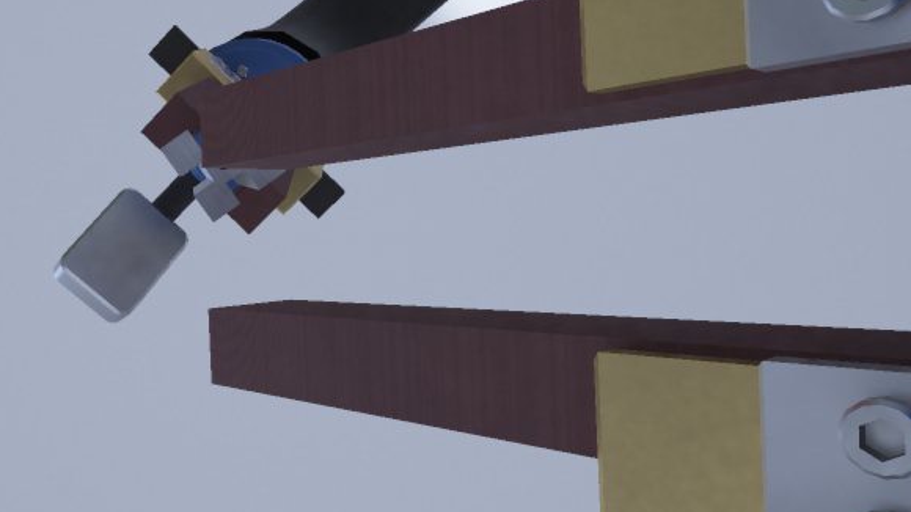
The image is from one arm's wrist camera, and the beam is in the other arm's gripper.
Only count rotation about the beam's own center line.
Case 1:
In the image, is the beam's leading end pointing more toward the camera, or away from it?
toward

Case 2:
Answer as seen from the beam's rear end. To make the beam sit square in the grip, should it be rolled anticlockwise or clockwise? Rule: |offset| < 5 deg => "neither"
clockwise

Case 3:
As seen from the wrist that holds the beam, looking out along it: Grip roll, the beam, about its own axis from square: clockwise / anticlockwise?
anticlockwise
